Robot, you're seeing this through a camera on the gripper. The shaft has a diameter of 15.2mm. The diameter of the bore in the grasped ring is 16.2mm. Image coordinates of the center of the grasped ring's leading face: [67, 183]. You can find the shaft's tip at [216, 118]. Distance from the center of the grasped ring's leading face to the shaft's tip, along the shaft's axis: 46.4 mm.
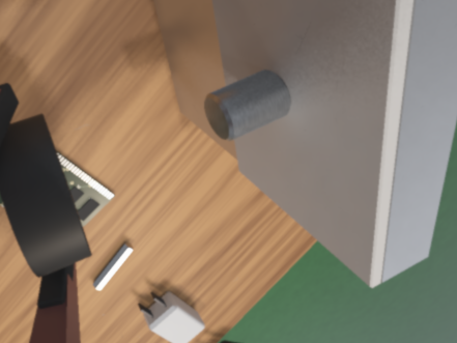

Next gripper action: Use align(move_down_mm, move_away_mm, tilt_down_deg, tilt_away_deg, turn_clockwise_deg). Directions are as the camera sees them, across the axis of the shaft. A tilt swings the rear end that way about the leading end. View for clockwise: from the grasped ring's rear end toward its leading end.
align(0.6, -1.5, 4, 3, 0)
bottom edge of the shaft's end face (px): [225, 139]
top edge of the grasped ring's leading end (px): [43, 114]
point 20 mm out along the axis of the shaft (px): [154, 146]
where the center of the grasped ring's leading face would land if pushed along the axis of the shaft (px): [213, 117]
